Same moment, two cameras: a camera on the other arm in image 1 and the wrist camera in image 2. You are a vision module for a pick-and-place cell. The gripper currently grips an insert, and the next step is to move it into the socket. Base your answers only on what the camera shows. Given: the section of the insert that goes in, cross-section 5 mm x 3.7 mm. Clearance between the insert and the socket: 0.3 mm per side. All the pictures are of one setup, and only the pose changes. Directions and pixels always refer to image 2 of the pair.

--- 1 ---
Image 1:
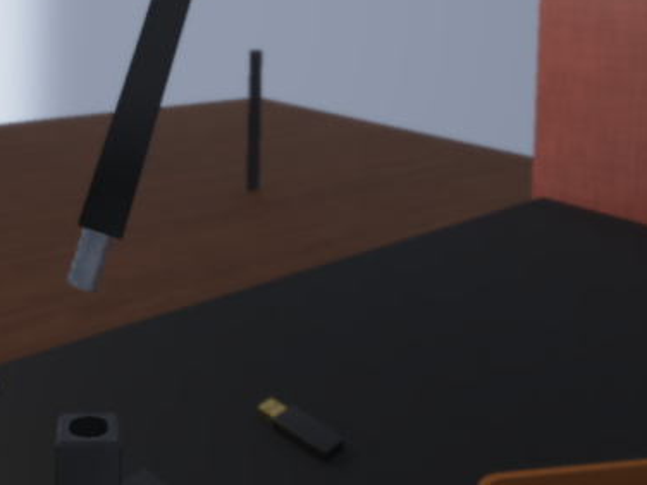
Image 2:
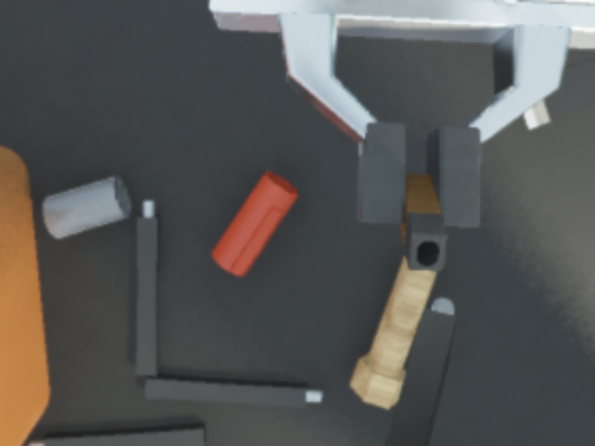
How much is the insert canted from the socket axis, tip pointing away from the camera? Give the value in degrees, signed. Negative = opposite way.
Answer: 5

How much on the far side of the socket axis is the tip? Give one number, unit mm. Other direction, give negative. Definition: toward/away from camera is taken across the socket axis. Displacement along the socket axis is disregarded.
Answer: 1.6

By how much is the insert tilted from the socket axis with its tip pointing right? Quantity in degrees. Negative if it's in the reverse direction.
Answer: 17

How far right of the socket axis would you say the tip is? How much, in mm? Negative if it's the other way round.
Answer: 0.4

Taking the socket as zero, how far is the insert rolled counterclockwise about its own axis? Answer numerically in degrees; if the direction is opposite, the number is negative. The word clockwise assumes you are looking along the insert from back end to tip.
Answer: -1
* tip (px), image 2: (443, 309)
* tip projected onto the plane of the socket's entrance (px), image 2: (431, 260)
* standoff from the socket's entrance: 14.6 mm

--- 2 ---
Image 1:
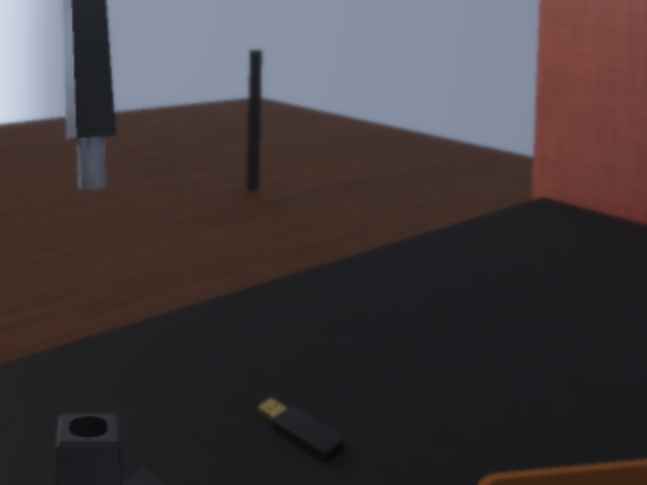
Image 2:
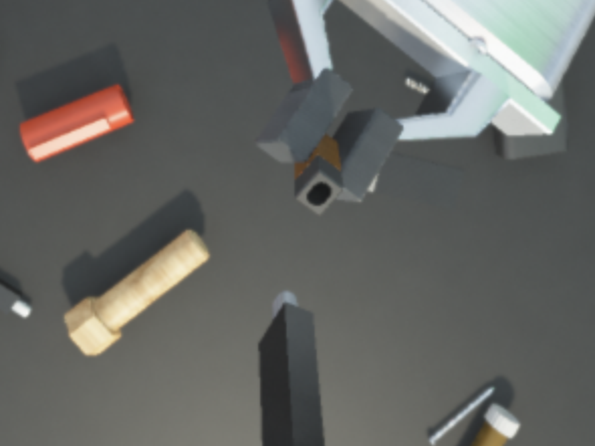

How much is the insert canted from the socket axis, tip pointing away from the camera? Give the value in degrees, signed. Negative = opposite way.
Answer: -2

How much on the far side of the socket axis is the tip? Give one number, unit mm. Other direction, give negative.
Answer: 7.8

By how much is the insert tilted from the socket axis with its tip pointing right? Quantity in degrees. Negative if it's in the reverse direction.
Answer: -3

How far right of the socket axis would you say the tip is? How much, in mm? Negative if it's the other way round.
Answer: -7.3

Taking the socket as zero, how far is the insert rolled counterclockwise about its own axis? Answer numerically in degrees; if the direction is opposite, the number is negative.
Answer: 10
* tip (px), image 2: (284, 302)
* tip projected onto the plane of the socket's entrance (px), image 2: (285, 229)
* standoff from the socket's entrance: 25.4 mm

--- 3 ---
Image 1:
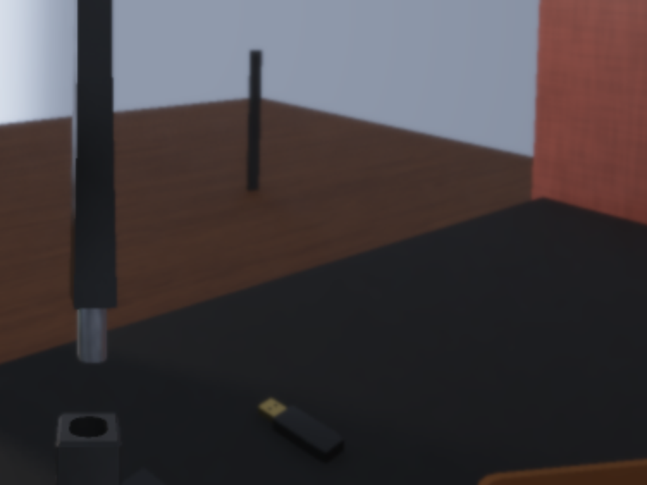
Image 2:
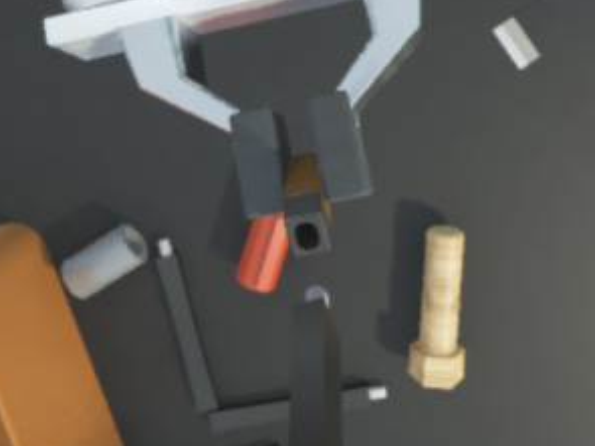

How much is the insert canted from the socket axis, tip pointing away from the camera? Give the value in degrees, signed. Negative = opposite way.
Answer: 0

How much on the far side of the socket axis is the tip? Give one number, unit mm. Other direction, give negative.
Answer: 9.6

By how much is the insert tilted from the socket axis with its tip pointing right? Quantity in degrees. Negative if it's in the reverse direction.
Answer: 0

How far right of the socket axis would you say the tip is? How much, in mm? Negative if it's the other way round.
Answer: 2.0

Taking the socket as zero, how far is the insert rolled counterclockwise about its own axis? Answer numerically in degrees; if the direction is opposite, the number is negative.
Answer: 5
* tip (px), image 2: (317, 297)
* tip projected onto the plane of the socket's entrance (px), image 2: (317, 281)
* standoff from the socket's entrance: 4.4 mm

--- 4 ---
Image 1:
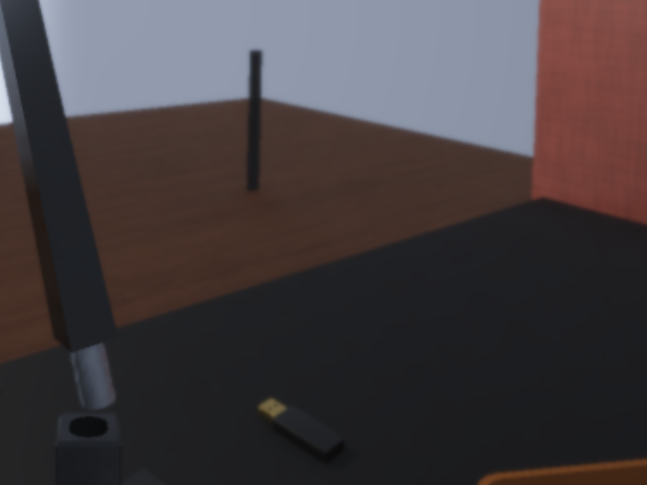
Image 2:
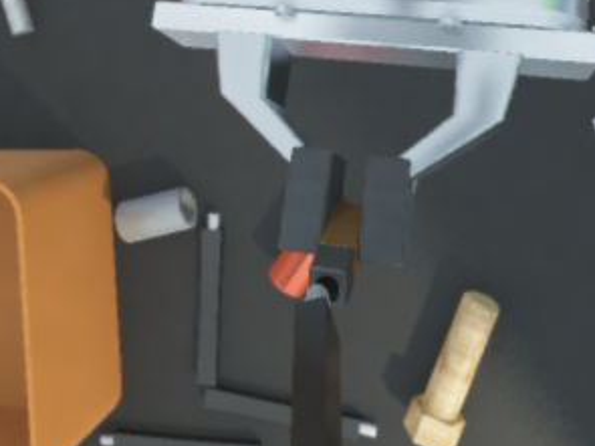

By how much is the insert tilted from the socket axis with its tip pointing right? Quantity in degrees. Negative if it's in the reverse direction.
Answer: -13

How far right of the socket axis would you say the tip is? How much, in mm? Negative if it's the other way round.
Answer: -1.1

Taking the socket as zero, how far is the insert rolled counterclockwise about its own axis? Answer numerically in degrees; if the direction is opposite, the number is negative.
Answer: 16
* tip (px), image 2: (317, 295)
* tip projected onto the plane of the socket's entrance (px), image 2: (321, 287)
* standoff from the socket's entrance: 2.6 mm
